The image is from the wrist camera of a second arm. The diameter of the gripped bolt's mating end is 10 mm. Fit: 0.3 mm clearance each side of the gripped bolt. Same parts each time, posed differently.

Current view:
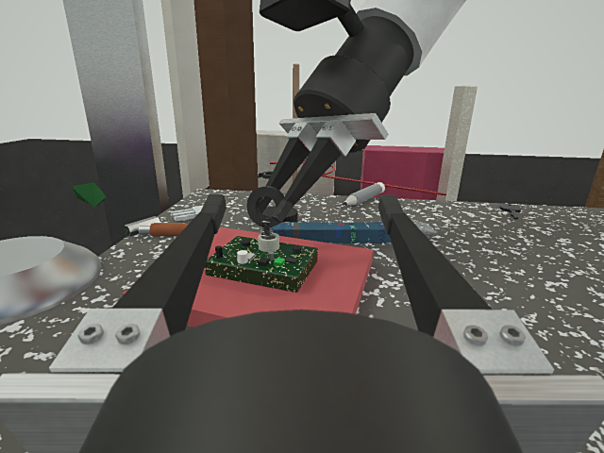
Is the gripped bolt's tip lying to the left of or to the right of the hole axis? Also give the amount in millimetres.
1.6 mm left

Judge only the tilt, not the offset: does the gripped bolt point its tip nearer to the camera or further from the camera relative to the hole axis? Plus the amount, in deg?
8° nearer
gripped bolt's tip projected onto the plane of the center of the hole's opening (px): (266, 236)
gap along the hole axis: 0.8 mm

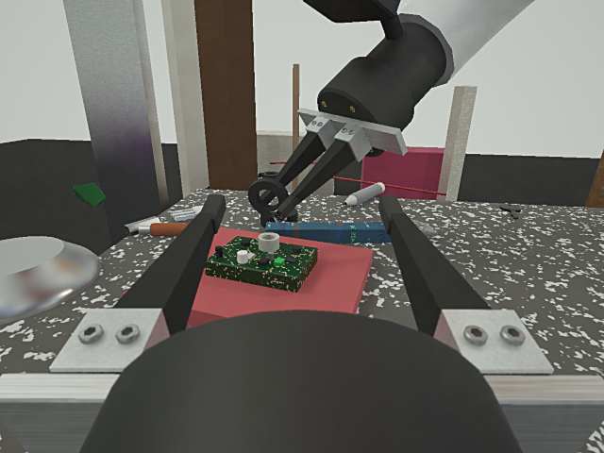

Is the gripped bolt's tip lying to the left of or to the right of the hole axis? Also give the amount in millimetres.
10.9 mm right

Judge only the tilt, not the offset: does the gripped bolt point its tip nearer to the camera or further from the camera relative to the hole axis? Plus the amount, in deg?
7° further
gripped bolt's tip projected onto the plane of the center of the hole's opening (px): (282, 232)
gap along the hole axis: 10.7 mm

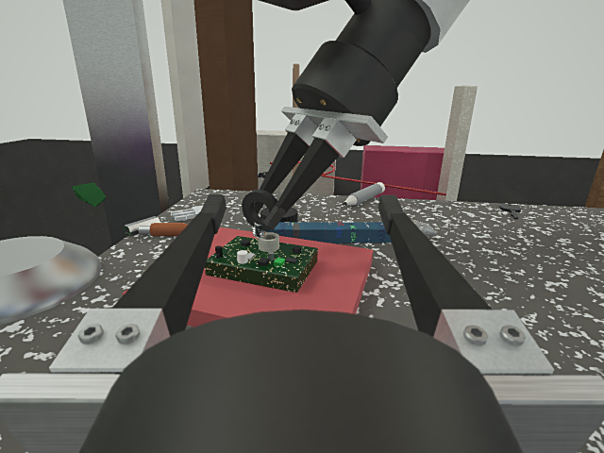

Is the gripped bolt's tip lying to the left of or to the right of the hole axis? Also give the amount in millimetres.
7.9 mm left

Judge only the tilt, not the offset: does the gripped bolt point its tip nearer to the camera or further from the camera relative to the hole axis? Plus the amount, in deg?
13° further
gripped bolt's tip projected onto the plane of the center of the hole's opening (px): (258, 236)
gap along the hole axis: 1.3 mm
